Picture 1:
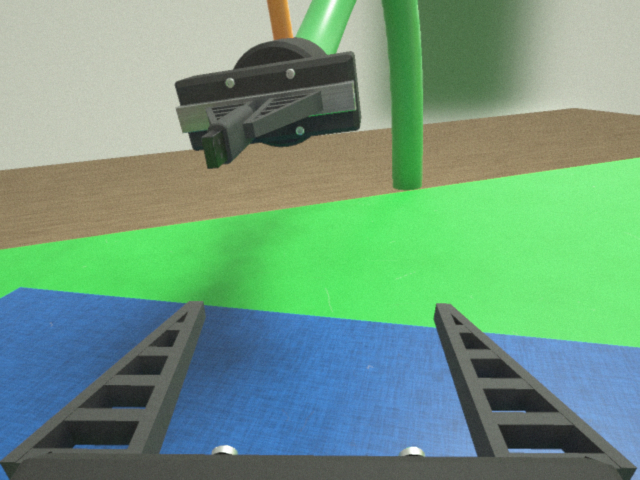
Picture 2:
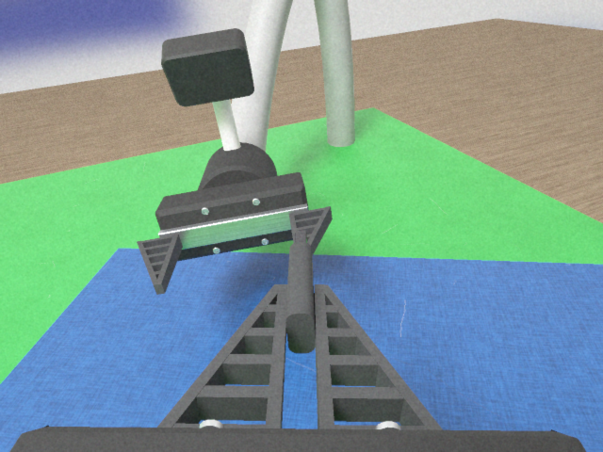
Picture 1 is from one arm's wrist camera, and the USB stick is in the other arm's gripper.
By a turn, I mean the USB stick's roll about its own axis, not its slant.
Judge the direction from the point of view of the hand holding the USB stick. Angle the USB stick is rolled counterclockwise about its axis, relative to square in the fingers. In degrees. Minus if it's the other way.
4
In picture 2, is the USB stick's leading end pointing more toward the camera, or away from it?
Away
